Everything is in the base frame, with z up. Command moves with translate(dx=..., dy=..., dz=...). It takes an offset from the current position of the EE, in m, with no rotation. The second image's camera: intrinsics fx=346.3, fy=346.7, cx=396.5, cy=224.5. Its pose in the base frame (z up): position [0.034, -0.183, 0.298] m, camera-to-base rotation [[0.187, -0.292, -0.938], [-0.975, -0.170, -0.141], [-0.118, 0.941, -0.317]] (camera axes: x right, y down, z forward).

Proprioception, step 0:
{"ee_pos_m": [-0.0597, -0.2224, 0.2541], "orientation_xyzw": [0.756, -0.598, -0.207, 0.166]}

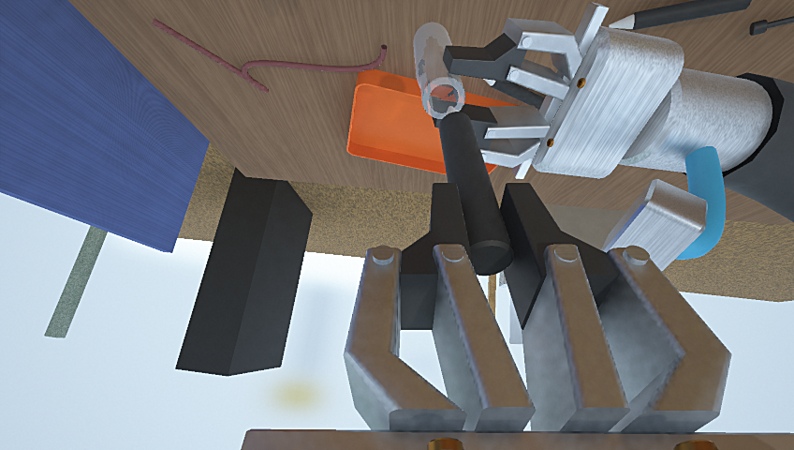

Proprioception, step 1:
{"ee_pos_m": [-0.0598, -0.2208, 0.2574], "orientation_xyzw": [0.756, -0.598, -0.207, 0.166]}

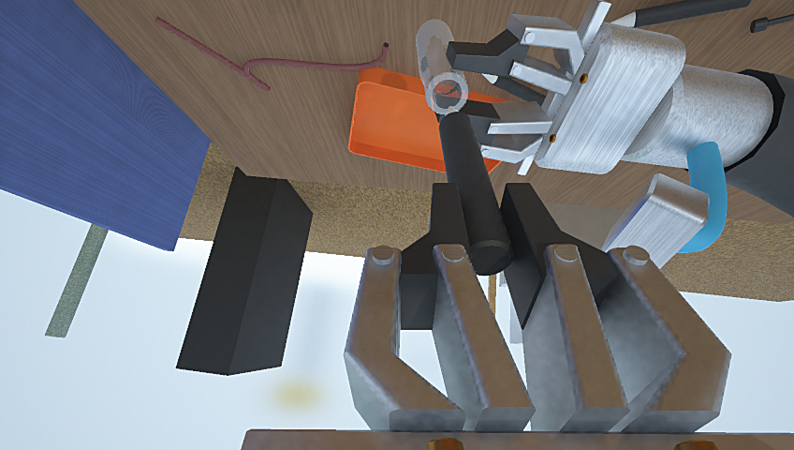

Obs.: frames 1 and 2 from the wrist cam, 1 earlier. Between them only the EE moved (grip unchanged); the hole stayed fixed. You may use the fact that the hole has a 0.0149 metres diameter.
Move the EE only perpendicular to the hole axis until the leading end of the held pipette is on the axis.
translate(dx=-0.0002, dy=0.0000, dz=0.0001)

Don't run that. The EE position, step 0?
[-0.0597, -0.2224, 0.2541]
